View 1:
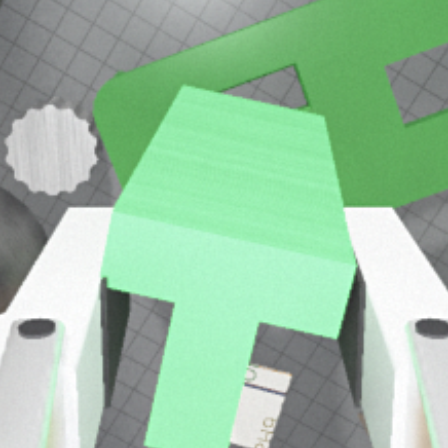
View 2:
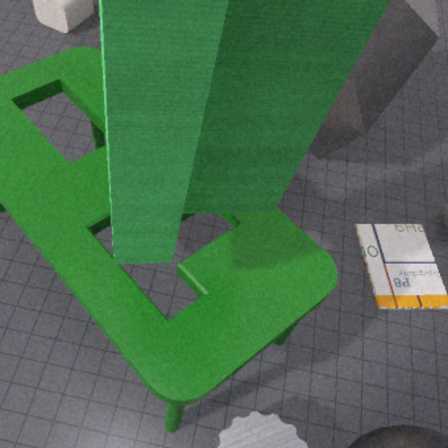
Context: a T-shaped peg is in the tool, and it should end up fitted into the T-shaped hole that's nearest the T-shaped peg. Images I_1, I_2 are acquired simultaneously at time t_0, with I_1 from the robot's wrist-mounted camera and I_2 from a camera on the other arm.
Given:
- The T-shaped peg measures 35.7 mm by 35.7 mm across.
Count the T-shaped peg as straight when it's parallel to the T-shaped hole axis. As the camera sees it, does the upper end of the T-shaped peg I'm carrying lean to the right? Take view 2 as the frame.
Yes

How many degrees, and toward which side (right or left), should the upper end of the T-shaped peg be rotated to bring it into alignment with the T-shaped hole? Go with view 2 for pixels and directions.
4.4° to the left

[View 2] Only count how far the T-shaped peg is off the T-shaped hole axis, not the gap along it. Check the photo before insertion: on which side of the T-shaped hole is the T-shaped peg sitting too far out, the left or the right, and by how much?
The right, 2.0 mm

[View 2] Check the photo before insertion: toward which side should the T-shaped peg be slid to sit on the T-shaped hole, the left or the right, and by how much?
The left, 2.0 mm

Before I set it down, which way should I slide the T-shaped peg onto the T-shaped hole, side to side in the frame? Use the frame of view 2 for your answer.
Left

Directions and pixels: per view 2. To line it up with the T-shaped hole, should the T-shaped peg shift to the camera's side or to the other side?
the other side

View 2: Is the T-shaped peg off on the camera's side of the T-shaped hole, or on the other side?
the camera's side

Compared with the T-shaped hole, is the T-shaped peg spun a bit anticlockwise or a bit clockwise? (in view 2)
clockwise

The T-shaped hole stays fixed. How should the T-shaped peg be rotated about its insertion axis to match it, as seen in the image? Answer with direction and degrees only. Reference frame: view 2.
counterclockwise 32.4 degrees

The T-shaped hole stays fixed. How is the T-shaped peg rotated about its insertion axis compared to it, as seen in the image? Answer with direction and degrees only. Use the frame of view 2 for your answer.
clockwise 32.4 degrees

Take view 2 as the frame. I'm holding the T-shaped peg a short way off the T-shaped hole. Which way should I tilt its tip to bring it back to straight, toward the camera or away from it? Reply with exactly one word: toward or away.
toward

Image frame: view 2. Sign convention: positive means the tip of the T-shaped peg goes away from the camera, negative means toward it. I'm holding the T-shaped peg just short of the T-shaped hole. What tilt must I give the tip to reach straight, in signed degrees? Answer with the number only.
-4.0
